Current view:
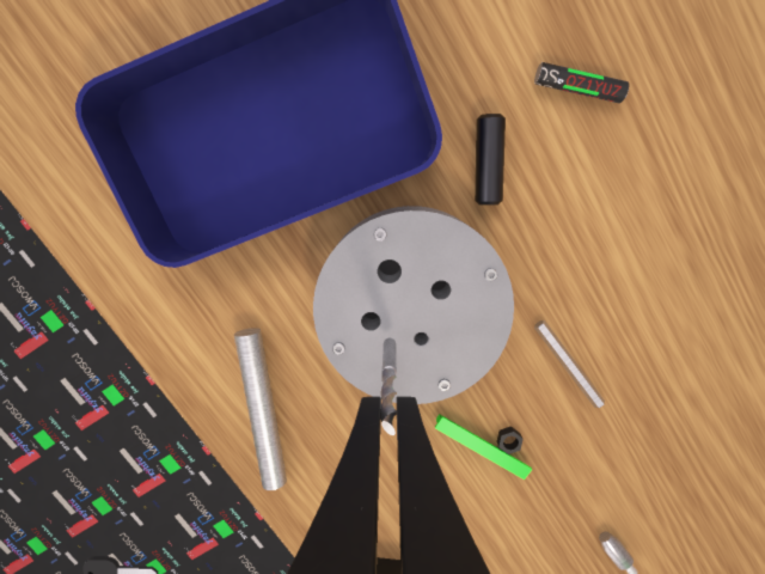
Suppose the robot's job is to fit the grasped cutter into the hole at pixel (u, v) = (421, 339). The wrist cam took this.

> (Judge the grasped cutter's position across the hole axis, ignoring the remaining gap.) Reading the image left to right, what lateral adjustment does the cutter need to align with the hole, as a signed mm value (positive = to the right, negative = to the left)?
+16 mm

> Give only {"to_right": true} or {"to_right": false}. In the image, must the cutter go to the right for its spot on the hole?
{"to_right": true}

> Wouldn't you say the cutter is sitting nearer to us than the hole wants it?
Yes

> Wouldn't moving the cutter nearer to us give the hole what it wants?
No

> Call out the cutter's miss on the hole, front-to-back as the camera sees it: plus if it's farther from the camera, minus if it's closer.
-2 mm
